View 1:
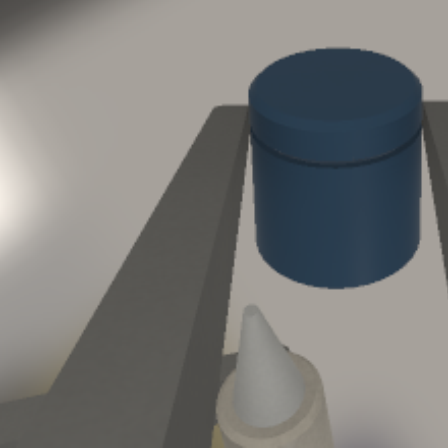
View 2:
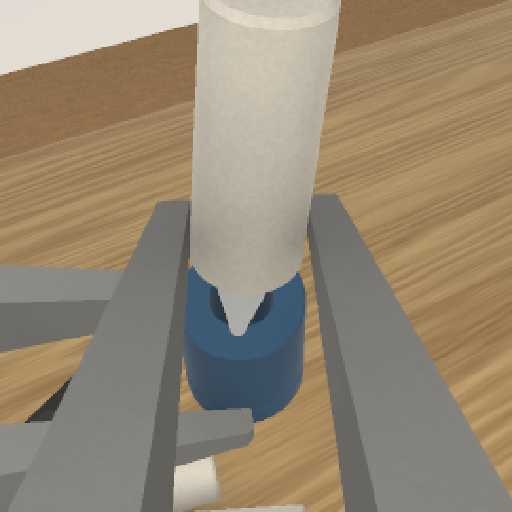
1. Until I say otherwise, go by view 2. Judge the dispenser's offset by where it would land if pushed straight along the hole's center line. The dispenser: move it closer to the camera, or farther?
Farther

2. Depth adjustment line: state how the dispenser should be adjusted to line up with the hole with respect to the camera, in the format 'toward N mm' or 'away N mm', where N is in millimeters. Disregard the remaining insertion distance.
away 13.6 mm

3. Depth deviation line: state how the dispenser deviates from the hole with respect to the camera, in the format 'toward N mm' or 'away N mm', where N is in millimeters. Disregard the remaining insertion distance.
toward 13.6 mm

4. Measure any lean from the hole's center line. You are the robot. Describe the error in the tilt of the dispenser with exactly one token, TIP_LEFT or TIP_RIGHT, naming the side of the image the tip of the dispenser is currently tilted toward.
TIP_LEFT

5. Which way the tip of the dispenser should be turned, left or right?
It should be turned to the right.

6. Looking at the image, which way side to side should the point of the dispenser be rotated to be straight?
Right

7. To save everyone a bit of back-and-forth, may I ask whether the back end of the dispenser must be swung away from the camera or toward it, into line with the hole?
Toward

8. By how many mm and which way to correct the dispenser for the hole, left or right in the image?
0.9 mm right
